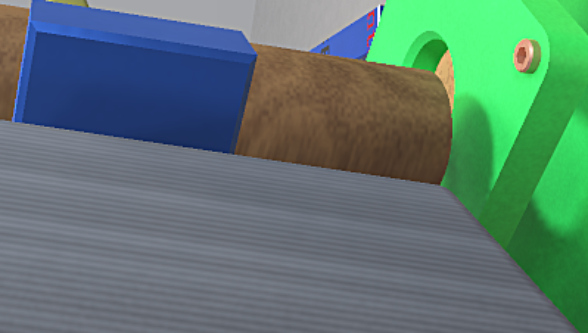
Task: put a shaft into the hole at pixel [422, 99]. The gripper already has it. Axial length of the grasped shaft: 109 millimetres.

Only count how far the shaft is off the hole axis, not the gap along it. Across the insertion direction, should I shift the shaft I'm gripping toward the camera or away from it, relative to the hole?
I should shift it away from the camera.
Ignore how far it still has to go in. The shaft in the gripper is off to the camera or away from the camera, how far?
To the camera, 20.3 mm.
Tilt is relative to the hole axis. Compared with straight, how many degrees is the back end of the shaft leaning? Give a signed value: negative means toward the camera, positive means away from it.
-3°
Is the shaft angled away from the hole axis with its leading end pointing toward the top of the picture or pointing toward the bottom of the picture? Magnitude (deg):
1° down
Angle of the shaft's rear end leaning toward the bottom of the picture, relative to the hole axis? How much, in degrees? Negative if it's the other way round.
-1
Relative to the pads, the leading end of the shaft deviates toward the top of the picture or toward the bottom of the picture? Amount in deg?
0°
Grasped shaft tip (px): [416, 138]
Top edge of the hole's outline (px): [428, 38]
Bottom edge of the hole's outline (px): [416, 161]
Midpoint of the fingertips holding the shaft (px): [46, 76]
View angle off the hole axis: 67°
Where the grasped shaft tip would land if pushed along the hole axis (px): [462, 144]
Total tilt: 3°
